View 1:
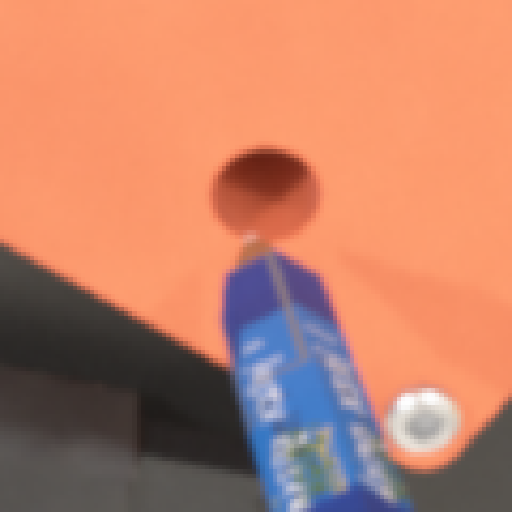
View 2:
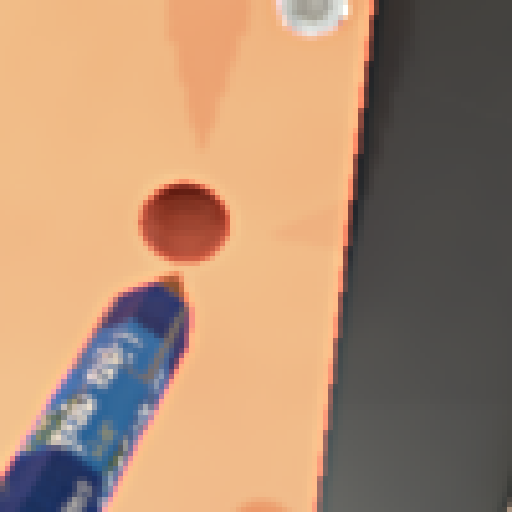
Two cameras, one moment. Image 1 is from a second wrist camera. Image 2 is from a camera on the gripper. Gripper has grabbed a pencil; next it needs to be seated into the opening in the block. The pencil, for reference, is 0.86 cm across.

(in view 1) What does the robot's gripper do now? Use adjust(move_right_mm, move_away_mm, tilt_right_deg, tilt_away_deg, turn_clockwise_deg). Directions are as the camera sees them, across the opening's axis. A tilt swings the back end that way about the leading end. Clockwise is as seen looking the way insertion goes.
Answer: adjust(1.5, 1.2, -7, 6, 0)

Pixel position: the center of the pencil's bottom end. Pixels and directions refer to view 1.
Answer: (250, 239)

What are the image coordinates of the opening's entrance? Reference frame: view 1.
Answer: (265, 195)

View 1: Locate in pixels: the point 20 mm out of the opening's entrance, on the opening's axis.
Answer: (276, 331)

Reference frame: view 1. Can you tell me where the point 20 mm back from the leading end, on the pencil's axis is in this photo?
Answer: (290, 358)

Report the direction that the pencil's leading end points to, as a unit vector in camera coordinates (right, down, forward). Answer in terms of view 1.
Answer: [-0.18, -0.45, 0.87]

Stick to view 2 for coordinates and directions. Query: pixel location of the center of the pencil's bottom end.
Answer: (177, 276)

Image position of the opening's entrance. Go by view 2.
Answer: (184, 223)

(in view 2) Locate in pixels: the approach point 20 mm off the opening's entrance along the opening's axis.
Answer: (169, 310)

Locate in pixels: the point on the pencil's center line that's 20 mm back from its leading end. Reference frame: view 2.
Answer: (128, 362)

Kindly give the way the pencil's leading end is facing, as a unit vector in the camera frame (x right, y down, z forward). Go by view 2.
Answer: [0.39, -0.39, 0.83]

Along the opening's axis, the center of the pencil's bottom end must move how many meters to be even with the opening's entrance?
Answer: 0.0086 m

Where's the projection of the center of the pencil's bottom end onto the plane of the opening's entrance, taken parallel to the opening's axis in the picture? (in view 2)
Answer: (183, 240)

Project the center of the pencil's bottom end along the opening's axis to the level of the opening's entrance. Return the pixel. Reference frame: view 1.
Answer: (247, 184)
